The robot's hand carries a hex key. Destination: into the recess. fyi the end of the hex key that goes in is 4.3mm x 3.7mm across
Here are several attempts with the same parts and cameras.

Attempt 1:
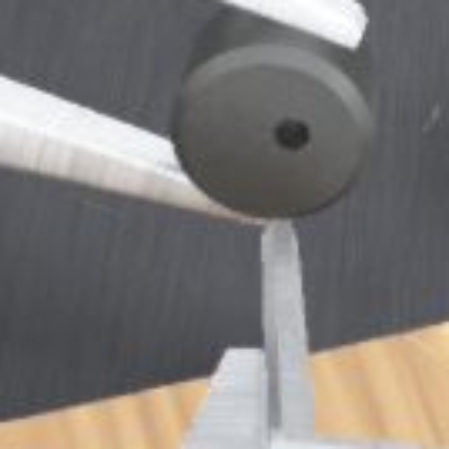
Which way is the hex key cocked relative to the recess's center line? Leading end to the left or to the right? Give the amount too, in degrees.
left, 4 degrees
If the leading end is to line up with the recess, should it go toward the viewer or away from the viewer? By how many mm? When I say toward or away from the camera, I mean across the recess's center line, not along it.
toward, 3 mm
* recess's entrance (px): (291, 134)

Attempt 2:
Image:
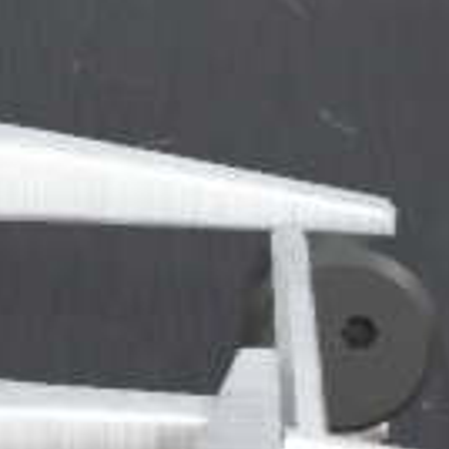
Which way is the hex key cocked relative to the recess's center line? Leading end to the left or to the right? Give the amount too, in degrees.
0 degrees
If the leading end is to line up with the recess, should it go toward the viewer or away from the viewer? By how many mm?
away, 18 mm
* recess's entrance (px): (359, 332)

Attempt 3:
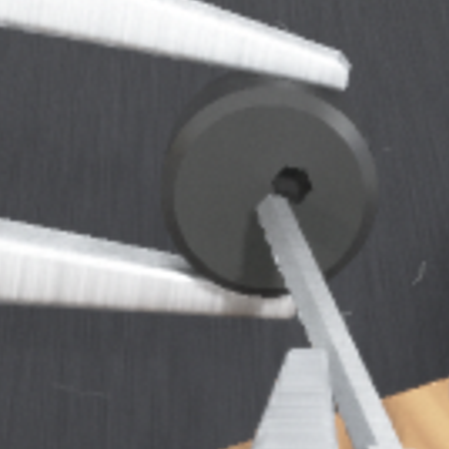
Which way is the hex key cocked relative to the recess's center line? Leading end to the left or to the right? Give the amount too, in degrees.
left, 8 degrees
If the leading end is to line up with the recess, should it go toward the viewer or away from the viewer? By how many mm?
toward, 2 mm
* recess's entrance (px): (291, 185)

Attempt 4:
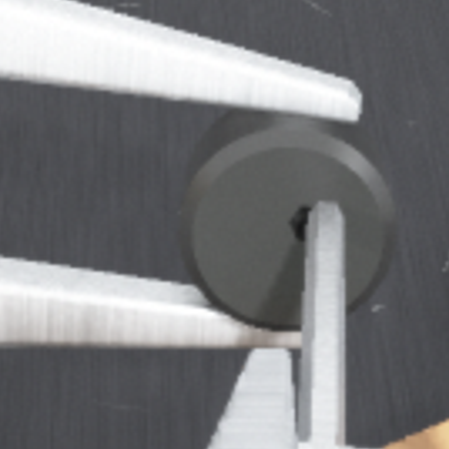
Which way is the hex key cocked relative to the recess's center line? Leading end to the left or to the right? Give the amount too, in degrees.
right, 2 degrees
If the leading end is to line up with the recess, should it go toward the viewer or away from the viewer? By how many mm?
away, 1 mm
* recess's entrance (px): (309, 224)

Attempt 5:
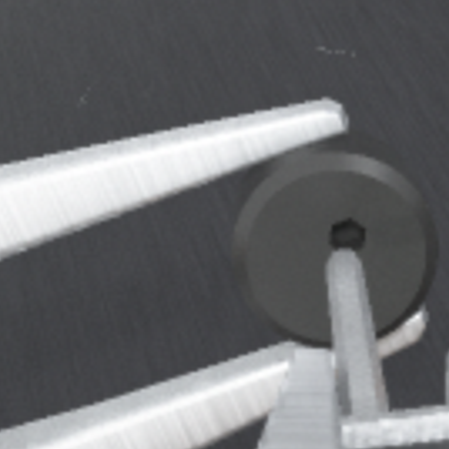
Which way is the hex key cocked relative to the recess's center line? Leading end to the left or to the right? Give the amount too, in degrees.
0 degrees
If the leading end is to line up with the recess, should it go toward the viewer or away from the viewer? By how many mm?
0 mm
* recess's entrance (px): (347, 236)
